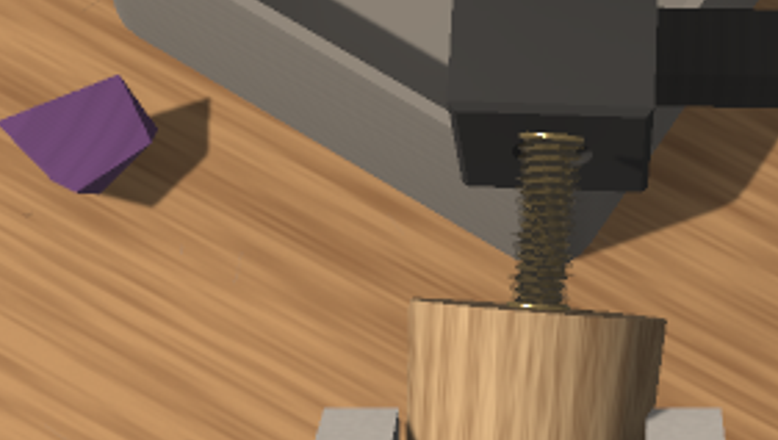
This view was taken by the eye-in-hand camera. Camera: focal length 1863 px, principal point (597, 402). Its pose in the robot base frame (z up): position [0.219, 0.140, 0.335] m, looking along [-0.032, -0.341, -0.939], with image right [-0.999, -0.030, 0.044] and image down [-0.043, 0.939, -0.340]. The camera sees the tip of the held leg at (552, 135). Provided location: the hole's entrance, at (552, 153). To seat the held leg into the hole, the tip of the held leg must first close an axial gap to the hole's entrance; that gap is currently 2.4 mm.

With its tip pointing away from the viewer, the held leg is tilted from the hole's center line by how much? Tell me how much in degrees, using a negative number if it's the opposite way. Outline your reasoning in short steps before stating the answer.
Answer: If it were straight, the held leg would be seen about 68° from end-on
It's seen about 86° from end-on
Its rear end leans 86 - 68 = 18° away from the viewer, so its tip points toward the viewer
Answer: -18

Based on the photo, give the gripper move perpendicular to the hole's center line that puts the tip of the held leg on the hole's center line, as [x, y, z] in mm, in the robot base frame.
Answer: [-0.1, -1.1, -10.4]

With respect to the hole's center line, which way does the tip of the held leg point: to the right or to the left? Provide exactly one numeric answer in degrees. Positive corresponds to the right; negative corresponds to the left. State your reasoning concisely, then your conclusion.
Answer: Tip at (552, 135)
20 mm back along its center line: (534, 361)
If it were straight, that would be at (542, 354)
The difference has a component of 8.5 px to the left
At about 11.49 px/mm, that's 8.5 / 11.49 = 0.7 mm
Its rear end leans asin(0.7 / 20) = 2° that way, so its tip points to the right
Answer: 2

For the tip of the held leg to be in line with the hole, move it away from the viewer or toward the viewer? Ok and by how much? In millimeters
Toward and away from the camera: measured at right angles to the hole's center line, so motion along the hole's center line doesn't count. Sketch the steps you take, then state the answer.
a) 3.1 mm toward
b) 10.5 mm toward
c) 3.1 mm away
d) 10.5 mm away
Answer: Tip at (552, 135), hole at (552, 153)
Gap along the axis ≈ 2.4 mm
Pushed straight in, it lands at (553, 109)
Its miss has a component of 43.5 px toward the viewer
Scale that way ≈ 4.16 px/mm
Offset = 43.5 / 4.16 = 10.5 mm
Answer: d

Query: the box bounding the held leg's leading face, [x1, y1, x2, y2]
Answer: [519, 131, 585, 138]

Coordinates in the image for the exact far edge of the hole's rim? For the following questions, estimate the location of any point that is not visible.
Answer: (551, 167)

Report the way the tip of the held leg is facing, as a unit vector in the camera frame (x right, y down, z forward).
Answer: [0.08, -0.99, -0.07]

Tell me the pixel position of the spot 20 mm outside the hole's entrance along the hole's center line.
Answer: (543, 359)

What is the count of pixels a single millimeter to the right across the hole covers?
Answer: 10.7
